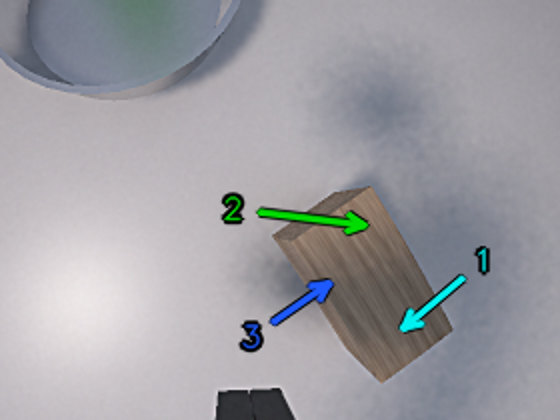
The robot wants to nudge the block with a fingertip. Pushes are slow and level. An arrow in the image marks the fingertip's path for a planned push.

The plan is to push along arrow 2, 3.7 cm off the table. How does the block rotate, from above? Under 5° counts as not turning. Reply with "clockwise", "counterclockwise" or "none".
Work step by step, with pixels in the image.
The push goes from (260, 212) to (364, 225).
In the image, it goes mostly right.
The center of mass is at (357, 278). Projected to the push's height, it's at (363, 281).
The push's line passes above the center of mass.
Pushing right, above the center of mass, turns it clockwise.
Answer: clockwise
